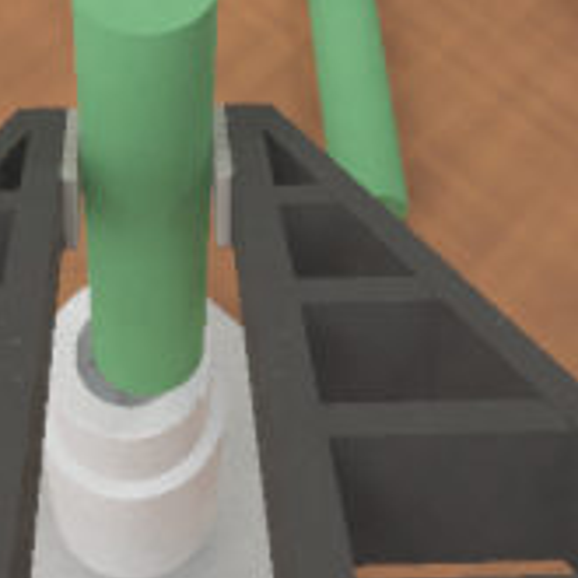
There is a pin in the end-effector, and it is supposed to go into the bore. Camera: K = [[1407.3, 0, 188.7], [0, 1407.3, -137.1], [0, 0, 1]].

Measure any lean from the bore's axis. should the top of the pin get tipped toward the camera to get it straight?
yes

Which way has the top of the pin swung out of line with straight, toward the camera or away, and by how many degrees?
Away from the camera, 9°

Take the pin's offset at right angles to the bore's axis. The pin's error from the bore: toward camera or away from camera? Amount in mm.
Toward camera, 2.8 mm.

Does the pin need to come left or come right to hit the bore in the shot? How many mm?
Left, 2.2 mm

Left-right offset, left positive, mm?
-2.2 mm
